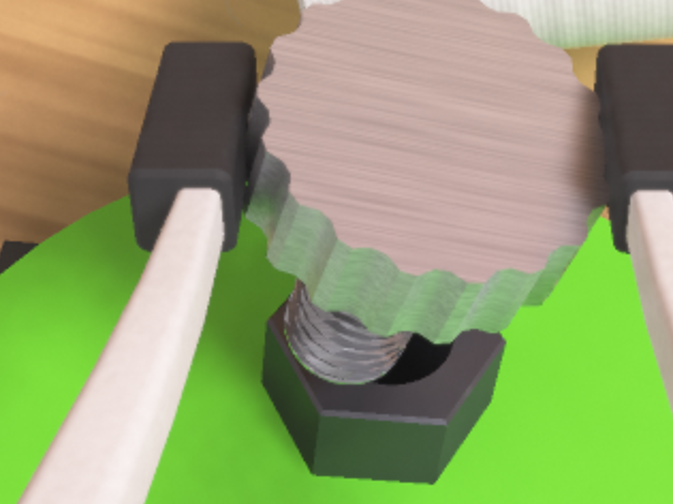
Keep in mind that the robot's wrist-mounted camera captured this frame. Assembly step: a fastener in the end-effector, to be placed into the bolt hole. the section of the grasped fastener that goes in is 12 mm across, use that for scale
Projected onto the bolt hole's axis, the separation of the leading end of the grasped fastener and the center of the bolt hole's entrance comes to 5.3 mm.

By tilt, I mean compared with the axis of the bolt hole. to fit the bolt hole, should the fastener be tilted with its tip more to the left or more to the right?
right

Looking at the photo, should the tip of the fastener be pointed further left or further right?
It should be pointed further right.

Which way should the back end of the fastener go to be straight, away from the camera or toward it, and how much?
Away from the camera, 7.7 degrees.

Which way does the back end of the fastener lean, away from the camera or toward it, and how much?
Toward the camera, 7.7 degrees.

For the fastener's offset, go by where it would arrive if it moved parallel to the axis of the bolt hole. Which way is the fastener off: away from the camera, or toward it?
toward

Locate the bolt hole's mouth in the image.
(387, 328)

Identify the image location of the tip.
(343, 330)

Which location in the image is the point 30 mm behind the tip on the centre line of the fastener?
(428, 147)

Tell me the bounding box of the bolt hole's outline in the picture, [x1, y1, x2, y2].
[320, 276, 453, 385]

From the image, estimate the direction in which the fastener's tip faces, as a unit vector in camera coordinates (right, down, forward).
[-0.27, 0.64, 0.72]

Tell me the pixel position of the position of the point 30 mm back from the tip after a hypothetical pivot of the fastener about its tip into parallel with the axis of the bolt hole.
(376, 98)

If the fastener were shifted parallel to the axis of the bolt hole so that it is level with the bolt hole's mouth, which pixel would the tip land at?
(339, 364)
